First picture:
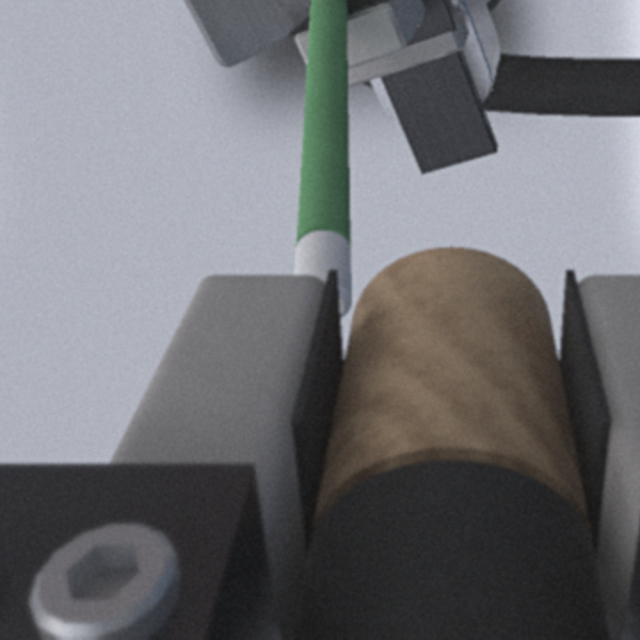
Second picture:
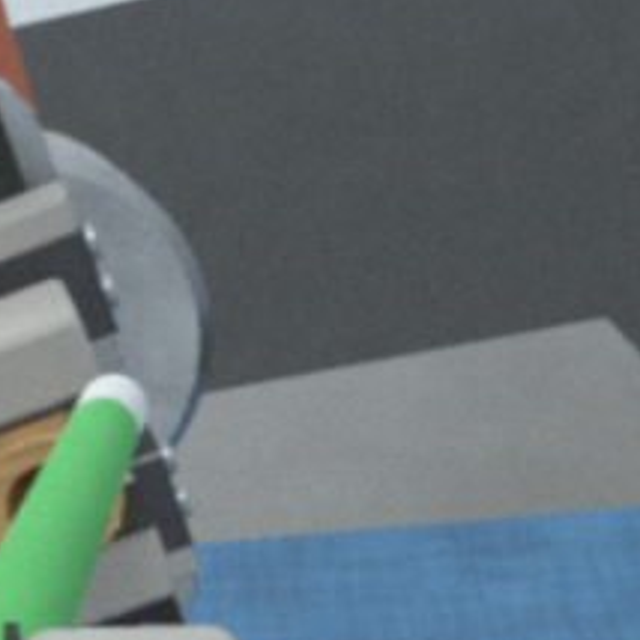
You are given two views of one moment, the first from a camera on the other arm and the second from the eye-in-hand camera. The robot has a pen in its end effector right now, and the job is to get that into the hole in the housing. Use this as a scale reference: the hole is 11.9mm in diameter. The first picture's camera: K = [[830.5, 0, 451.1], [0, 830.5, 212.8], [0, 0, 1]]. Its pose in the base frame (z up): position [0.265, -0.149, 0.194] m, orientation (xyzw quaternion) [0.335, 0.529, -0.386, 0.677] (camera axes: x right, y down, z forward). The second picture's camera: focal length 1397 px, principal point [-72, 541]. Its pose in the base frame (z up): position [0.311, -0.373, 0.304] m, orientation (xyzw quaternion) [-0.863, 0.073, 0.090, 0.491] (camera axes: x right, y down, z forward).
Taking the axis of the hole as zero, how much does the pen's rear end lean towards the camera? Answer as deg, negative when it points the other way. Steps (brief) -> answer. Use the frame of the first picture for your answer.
Leading end at [322, 308]
50 mm back along its center line: [326, 101]
If it were straight, that would be at [360, 151]
The difference has a component of 47.9 px nearer to the camera
At about 5.27 px/mm, that's 47.9 / 5.27 = 9.1 mm
Its rear end leans asin(9.1 / 50) = 10° that way, so its leading end points further from the camera
So: 10
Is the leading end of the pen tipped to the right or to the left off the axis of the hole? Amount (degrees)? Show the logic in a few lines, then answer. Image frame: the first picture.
Leading end at [322, 308]
50 mm back along its center line: [326, 101]
If it were straight, that would be at [360, 151]
The difference has a component of 38.1 px to the left
At about 5.71 px/mm, that's 38.1 / 5.71 = 6.7 mm
Its rear end leans asin(6.7 / 50) = 8° that way, so its leading end points to the right
So: 8° right
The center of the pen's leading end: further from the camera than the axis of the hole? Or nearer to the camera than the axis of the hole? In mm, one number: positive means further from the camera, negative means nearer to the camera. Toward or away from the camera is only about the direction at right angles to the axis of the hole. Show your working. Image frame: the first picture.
The first picture: leading end at [322, 308], hole at [451, 331]
The second picture: leading end at [114, 405], hole at [50, 505]
Let g be the gap along the axis, d the offset away from the first picture's camera, and s the offset to the right in the first picture
s ≈ -14.4 mm
In the first picture it looks 2.8 mm out along the axis: 0.58 g - 0.8 d - 0.12 s = 2.8
In the second picture it looks 9.6 mm across the axis (right is positive): 0.96 d + 0.27 s = 9.6
Solving: g = 21.2 mm, d = 14.0 mm
So: 14.0
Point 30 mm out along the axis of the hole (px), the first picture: [451, 194]
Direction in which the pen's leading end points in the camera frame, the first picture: [0.10, 0.63, -0.77]
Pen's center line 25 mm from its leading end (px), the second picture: [87, 466]
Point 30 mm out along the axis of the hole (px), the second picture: [71, 594]
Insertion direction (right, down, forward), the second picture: [0.00, -0.36, 0.93]
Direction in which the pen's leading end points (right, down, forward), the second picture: [0.23, -0.33, 0.92]
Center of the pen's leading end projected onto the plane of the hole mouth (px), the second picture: [94, 361]
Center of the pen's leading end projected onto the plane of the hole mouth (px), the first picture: [294, 424]
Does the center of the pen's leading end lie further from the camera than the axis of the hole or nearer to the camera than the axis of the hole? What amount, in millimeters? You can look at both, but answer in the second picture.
16.7 mm nearer
